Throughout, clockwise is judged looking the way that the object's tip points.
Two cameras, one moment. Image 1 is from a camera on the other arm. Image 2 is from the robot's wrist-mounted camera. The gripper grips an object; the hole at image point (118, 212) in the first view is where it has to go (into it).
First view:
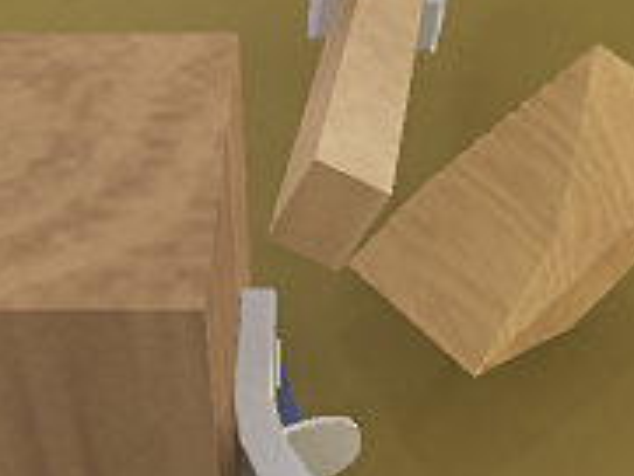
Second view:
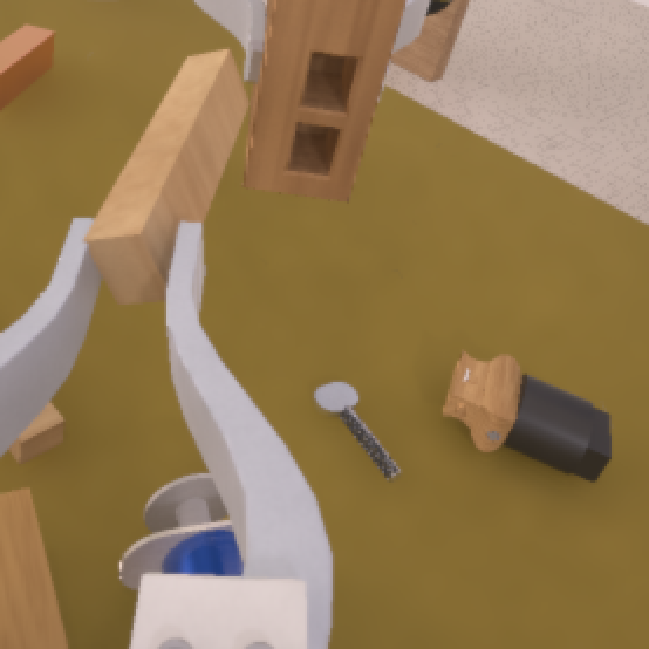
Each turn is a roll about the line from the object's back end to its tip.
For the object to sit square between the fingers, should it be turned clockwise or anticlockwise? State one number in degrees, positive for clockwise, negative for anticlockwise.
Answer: 18.3
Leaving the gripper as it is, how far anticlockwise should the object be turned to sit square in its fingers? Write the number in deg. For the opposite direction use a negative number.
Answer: -18.3
